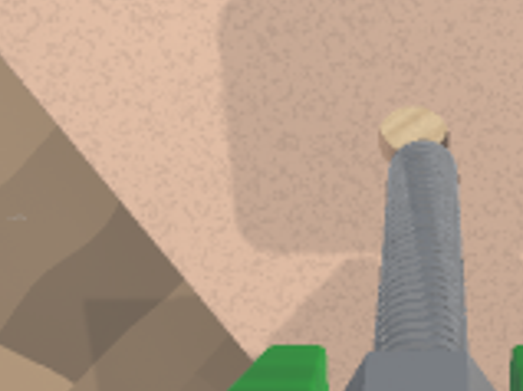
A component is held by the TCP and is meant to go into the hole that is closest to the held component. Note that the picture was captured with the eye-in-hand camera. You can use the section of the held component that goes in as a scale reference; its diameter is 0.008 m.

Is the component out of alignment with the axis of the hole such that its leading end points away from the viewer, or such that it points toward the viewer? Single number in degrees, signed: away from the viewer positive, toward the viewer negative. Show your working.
If it were straight, the component would be seen about 24° from end-on
It's seen about 24° from end-on
Its back end leans 24 - 24 = 0°
Final answer: 0
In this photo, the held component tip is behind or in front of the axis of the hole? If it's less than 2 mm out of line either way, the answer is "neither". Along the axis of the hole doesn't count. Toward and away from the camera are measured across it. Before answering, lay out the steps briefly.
Leading end at (423,170), hole at (413,139)
Gap along the axis ≈ 17.8 mm
Pushed straight in, it lands at (423,113)
Its miss has a component of 26.4 px toward the viewer
Scale that way ≈ 7.3 px/mm
Offset = 26.4 / 7.3 = 3.6 mm
Final answer: in front
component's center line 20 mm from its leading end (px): (422,255)
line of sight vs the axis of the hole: 22°
